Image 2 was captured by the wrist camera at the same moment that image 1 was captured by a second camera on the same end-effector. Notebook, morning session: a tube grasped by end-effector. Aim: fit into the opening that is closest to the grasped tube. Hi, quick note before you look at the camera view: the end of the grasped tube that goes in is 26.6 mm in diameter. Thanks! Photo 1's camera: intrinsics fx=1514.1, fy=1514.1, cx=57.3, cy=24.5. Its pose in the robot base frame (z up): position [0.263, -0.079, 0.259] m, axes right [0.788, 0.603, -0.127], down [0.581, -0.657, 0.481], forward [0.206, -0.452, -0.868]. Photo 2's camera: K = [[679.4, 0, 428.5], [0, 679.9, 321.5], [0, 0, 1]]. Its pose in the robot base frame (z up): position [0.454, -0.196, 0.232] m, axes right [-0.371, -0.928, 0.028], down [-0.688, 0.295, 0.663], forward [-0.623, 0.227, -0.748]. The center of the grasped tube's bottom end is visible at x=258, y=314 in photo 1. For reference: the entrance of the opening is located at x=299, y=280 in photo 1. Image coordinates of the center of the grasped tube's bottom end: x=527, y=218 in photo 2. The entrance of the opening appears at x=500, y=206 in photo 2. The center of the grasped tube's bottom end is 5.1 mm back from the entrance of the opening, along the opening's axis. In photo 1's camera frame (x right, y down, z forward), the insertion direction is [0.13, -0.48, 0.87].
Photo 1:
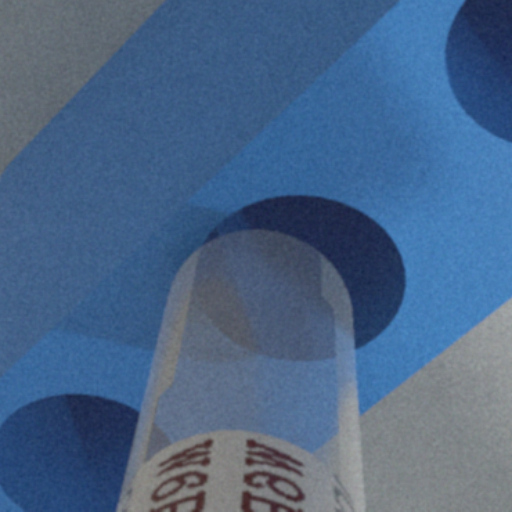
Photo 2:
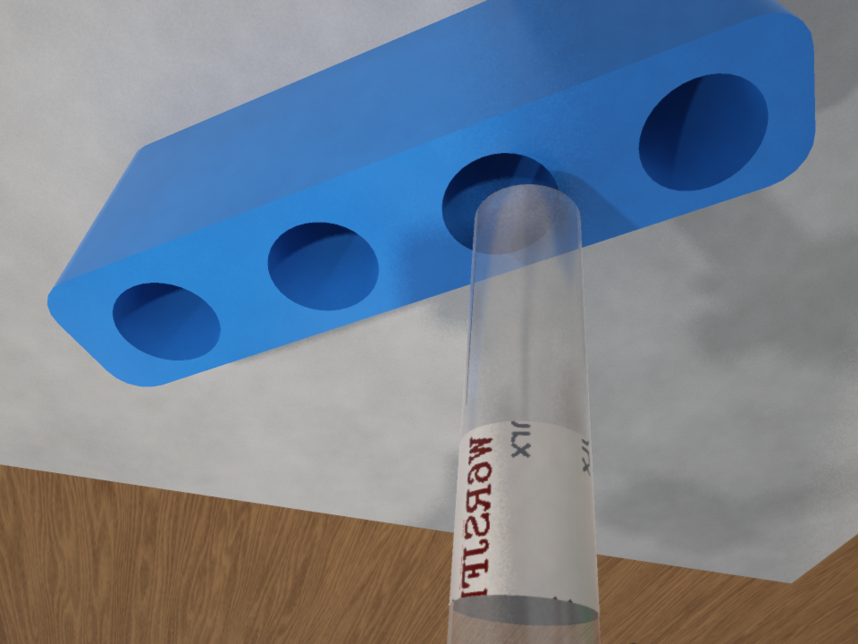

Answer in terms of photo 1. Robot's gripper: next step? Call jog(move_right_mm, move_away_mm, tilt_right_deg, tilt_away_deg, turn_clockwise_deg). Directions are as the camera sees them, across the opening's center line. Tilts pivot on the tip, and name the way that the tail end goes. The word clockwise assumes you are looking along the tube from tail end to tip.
jog(5.8, -2.3, 1, 17, 0)
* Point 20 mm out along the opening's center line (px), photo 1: x=300, y=374
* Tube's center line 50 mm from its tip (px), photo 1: x=244, y=488
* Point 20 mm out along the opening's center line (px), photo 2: x=509, y=251
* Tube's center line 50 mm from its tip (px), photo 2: x=525, y=394
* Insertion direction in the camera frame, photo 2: [-0.03, -0.66, 0.75]
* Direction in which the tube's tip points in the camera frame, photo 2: [0.09, -0.84, 0.54]
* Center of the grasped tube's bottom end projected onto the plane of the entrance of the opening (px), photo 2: x=524, y=208
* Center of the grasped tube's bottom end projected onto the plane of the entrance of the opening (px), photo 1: x=259, y=292
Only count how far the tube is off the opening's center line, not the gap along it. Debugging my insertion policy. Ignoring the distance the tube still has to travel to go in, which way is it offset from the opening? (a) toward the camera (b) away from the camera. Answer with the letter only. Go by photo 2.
b
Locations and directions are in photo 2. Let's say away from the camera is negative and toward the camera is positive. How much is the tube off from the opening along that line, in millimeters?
-2.2 mm
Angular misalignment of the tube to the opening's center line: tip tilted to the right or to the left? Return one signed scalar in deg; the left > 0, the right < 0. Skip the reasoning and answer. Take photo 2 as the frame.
-10.3
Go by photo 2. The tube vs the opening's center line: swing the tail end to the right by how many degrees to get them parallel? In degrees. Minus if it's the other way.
10.3
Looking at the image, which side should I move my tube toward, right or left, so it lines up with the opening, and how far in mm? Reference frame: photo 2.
Left, 5.9 mm
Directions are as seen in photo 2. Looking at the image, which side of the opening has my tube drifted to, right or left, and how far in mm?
Right, 5.9 mm
